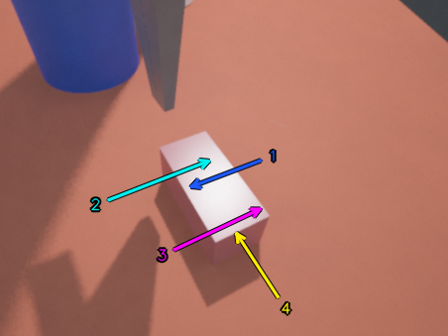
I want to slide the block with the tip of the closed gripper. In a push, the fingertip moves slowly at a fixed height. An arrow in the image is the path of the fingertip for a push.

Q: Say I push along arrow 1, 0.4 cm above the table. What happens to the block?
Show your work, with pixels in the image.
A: The push goes from (260, 160) to (191, 186).
In the image, it goes mostly left.
The center of mass is at (208, 193). Projected to the push's height, it's at (207, 202).
The push's line passes above the center of mass.
Pushing left, above the center of mass, turns it counterclockwise.
Answer: It slides, and turns counterclockwise by about 25° (seen from above).
